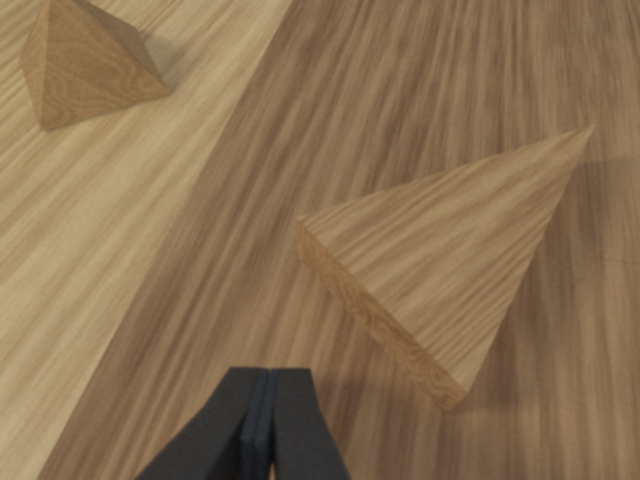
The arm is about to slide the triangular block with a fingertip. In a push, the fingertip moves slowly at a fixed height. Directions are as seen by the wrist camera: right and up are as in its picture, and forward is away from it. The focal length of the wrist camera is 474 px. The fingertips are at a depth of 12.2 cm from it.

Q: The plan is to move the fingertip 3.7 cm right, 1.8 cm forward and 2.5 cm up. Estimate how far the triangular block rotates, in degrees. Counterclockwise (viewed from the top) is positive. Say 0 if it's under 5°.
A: 0

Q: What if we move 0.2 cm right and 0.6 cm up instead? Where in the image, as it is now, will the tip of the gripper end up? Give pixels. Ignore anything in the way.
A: (277, 369)

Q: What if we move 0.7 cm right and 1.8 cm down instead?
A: (296, 461)
